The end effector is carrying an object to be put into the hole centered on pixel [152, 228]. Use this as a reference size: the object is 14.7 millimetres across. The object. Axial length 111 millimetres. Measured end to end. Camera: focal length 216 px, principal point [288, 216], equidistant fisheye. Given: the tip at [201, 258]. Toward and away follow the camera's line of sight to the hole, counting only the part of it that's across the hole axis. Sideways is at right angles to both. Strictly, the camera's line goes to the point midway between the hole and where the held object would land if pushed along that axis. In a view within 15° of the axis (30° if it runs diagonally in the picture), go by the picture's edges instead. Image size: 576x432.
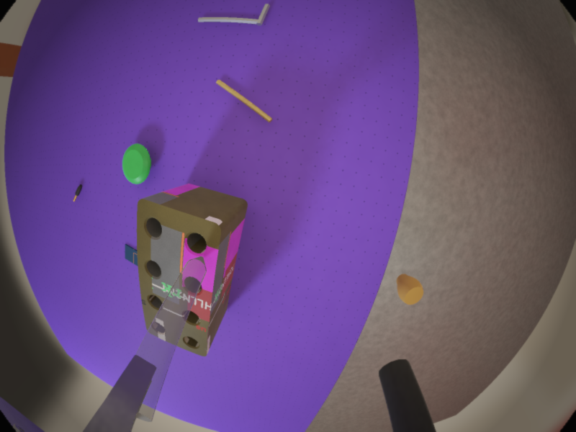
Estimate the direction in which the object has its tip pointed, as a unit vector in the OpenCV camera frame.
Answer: [-0.07, -0.34, 0.94]
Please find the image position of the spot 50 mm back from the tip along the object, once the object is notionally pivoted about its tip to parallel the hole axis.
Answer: [165, 300]
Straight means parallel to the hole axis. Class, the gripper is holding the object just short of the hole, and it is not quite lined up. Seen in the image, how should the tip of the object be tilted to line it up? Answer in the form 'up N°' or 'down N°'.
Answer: down 7°
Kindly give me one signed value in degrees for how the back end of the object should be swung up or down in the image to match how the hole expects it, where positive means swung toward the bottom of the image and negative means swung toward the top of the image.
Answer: -7°
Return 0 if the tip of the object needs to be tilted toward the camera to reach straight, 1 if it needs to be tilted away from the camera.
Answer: 0
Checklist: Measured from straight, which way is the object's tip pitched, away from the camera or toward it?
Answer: The tip is pitched 4° away from the camera.
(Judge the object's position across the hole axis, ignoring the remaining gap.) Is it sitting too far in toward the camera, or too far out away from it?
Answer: Too far in toward the camera
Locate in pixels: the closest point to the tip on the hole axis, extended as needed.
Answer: [151, 228]
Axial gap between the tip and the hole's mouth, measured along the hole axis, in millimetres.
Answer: 1.6 mm
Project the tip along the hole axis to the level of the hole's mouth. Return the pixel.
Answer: [202, 257]
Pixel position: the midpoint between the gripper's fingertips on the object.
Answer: [144, 368]
